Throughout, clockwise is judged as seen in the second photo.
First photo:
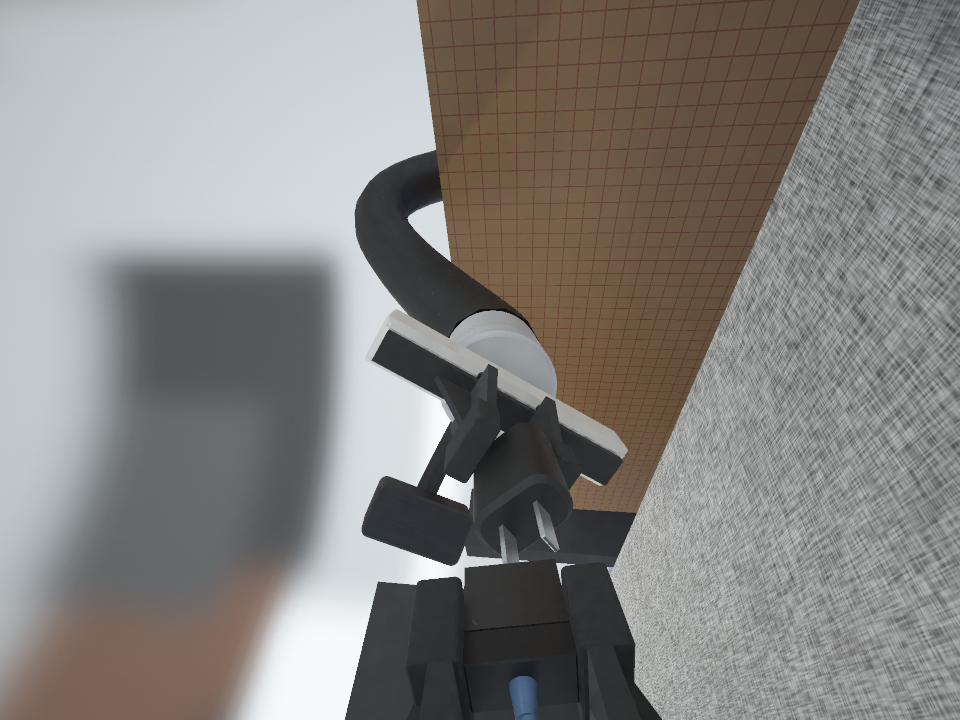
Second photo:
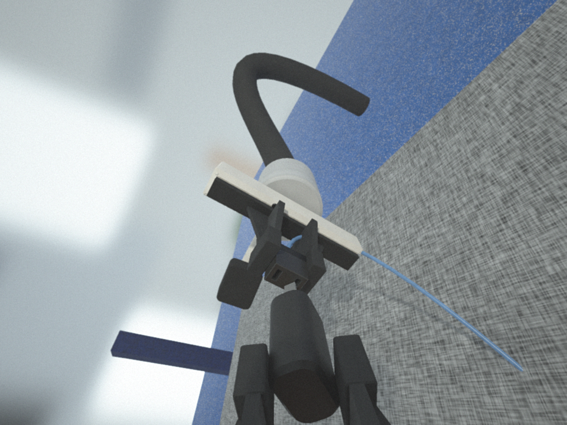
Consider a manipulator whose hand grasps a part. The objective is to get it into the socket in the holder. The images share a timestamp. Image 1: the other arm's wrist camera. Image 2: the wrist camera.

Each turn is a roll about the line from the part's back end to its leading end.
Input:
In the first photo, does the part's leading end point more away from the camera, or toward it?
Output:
toward
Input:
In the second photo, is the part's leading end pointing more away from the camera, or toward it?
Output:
away
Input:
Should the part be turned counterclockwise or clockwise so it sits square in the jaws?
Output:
clockwise
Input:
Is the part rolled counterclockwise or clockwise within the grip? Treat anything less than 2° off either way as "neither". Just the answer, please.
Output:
counterclockwise
